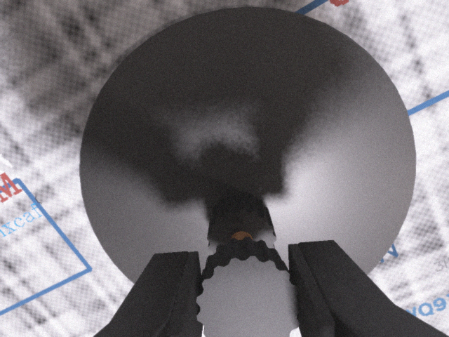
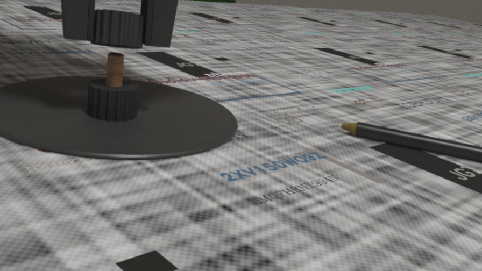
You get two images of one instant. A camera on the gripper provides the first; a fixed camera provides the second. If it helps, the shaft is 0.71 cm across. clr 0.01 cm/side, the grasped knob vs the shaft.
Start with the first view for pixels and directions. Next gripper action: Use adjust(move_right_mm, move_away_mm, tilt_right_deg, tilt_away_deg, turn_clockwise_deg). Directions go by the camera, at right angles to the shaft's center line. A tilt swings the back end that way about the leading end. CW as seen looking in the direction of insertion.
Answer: adjust(-0.1, 0.0, -2, 15, 0)
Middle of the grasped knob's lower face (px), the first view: (244, 278)
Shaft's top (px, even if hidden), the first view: (243, 269)
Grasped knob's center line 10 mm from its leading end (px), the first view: (247, 298)
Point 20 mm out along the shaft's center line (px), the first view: (247, 333)
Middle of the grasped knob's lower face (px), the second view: (116, 45)
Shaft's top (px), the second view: (115, 53)
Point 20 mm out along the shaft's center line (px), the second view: (118, 7)
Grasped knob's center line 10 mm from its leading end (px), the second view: (118, 22)
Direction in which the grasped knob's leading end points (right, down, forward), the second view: [-0.08, 0.99, 0.09]
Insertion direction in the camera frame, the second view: [-0.14, 0.93, 0.33]
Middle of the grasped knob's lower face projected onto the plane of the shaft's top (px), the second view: (116, 53)
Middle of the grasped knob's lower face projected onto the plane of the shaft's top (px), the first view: (243, 269)

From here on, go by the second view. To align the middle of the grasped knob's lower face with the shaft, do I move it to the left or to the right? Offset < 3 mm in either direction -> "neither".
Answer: neither
